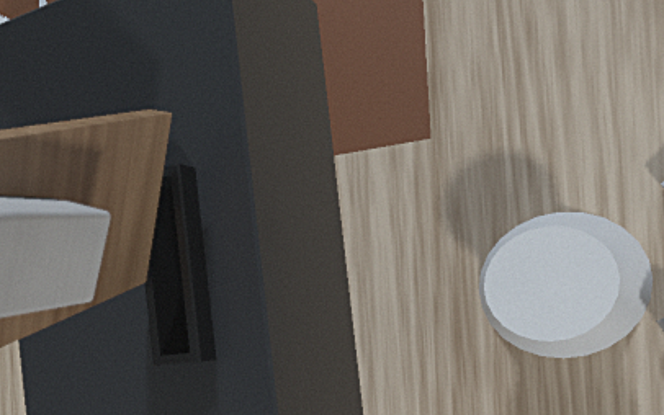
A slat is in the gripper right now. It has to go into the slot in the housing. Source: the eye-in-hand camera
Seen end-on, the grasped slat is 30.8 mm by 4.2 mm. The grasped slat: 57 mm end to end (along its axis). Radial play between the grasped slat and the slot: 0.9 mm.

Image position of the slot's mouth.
[165, 266]
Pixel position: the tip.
[148, 198]
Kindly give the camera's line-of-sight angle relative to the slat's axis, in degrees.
28°
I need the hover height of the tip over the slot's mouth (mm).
4 mm
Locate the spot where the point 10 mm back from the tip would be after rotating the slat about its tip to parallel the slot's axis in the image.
[120, 193]
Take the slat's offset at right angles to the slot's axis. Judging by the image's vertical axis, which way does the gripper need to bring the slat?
Down
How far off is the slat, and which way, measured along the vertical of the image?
12 mm toward the top
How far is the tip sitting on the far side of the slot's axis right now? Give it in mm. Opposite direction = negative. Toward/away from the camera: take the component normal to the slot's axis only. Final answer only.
3
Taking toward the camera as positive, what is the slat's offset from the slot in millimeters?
-3 mm
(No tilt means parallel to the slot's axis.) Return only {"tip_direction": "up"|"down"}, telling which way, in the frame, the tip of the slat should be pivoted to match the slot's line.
{"tip_direction": "down"}
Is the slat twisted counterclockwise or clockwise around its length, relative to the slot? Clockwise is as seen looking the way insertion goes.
clockwise
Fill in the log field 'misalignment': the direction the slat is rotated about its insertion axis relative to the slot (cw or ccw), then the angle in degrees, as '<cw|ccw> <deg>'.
cw 23
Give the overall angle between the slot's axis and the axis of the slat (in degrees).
13°
